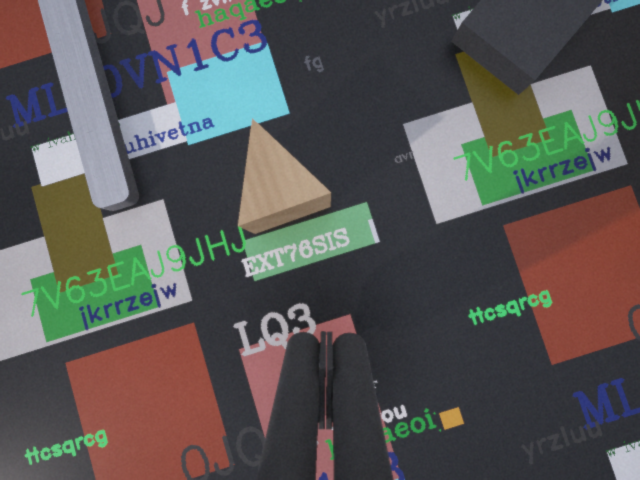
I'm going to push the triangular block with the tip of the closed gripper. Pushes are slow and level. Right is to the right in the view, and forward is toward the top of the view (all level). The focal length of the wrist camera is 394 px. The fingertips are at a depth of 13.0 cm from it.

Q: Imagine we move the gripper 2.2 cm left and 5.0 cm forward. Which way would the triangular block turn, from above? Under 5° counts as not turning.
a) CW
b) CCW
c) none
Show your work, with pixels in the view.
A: The push goes from (326, 357) to (261, 205).
In the view, it goes mostly up.
The center of mass is at (279, 187).
The push's line passes left of the center of mass.
Pushing up, left of the center of mass, turns it clockwise.
Answer: a
